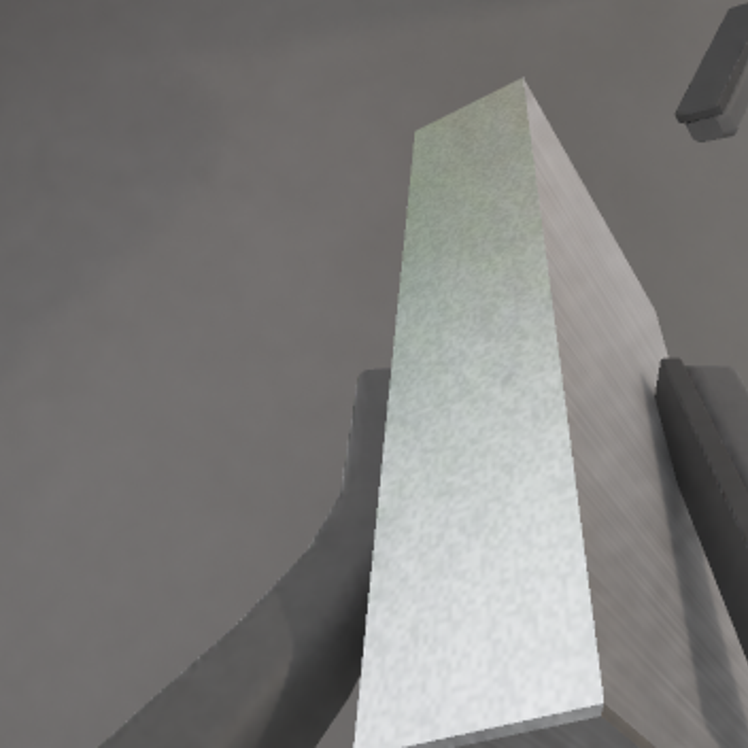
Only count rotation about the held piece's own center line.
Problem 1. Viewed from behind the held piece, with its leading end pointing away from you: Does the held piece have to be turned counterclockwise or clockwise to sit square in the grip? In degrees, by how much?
clockwise, 31°
